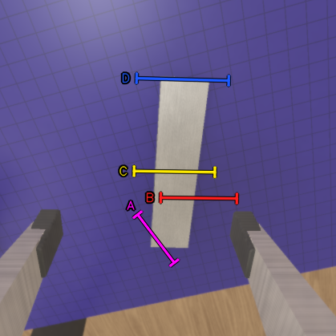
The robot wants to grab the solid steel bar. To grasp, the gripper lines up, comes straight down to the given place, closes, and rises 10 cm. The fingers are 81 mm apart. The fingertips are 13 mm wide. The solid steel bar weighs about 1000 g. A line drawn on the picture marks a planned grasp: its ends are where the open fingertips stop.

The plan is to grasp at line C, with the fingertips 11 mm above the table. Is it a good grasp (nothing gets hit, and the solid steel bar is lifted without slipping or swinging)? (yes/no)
yes
